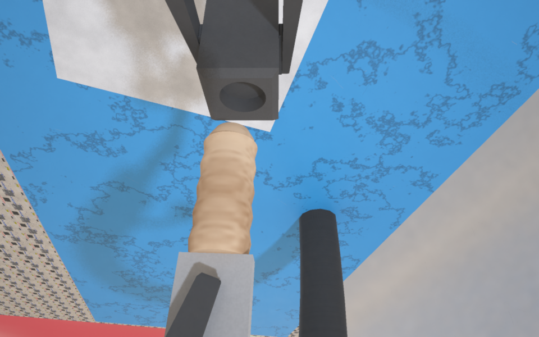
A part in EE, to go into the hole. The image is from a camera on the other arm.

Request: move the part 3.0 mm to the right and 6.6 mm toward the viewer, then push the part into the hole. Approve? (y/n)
Yes. It's already straight, so go ahead.
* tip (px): x=232, y=132
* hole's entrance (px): x=242, y=97
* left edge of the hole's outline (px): x=219, y=95
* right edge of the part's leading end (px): x=249, y=134
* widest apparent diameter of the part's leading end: 34 px
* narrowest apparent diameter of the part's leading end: 19 px
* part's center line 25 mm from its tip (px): x=225, y=191
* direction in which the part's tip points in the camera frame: [0.04, -0.87, 0.49]
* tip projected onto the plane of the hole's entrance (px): x=234, y=107
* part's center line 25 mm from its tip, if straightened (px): x=227, y=192
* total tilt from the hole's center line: 3°
